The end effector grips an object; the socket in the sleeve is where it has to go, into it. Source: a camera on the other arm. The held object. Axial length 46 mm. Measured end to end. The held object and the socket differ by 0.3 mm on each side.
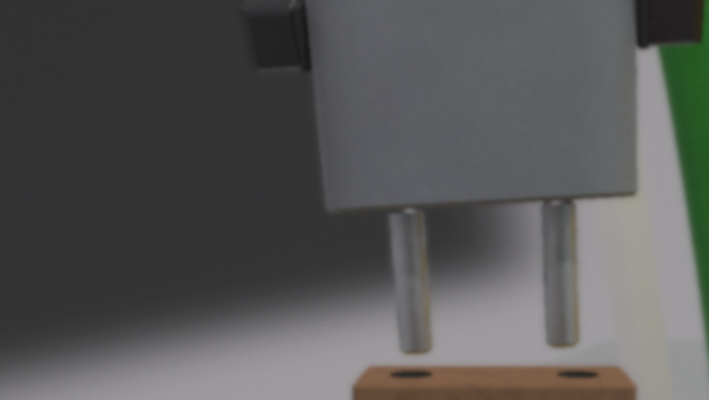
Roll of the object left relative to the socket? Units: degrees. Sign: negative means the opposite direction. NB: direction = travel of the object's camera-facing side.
2
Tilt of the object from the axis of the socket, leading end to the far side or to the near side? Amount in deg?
far side, 1 degree
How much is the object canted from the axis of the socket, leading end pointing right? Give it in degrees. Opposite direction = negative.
3
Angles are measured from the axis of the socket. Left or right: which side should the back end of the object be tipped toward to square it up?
Right
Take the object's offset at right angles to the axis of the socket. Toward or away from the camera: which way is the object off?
Away from the camera
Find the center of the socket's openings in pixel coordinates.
(494, 374)
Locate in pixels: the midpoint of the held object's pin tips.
(489, 349)
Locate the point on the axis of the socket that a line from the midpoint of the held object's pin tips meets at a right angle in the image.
(494, 368)
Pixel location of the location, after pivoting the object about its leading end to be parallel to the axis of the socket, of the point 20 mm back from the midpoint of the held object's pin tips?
(489, 188)
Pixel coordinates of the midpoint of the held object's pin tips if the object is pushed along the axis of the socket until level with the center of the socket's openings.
(489, 354)
